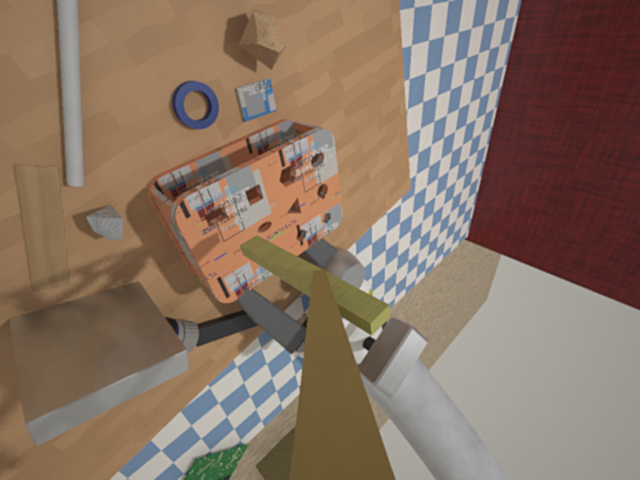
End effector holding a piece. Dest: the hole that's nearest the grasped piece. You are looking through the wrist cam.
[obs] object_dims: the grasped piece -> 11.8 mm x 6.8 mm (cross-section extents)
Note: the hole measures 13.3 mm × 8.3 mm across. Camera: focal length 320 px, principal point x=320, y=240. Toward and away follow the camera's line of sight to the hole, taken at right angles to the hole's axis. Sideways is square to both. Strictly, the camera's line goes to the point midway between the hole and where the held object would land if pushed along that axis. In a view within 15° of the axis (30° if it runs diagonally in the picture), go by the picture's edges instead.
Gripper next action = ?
Tilt the piece's tail end 4 degrees down in the image and 3 degrees away from the camera, pivoting on its leading end. Roll it 4 degrees counterclockwise, as seen from its tail end. Shift the piece 2 mm up in the image and 8 mm toward the camera. Then guide it straight in.
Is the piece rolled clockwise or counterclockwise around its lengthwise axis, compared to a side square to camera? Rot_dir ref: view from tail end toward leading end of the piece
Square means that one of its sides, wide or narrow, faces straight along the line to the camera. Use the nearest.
clockwise
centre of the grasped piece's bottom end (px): x=250, y=245
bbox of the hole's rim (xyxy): [204, 205, 228, 227]
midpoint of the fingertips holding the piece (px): x=320, y=282
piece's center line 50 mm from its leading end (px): x=309, y=279
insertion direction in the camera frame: [-0.68, -0.39, 0.62]
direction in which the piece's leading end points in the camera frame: [-0.69, -0.31, 0.65]
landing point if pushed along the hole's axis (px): x=223, y=225
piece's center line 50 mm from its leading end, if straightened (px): x=308, y=287
